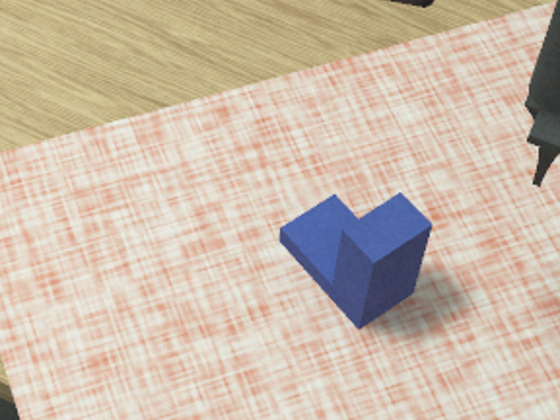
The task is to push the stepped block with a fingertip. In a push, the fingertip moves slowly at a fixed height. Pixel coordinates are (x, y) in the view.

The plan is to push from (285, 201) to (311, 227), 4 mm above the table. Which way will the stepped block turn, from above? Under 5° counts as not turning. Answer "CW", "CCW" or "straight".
straight
